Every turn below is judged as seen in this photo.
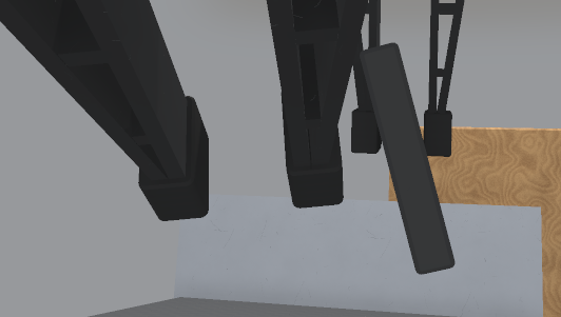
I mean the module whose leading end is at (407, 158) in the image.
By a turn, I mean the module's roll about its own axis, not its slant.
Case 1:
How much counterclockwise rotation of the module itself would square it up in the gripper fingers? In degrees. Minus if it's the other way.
-16
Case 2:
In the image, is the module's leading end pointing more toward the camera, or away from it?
toward
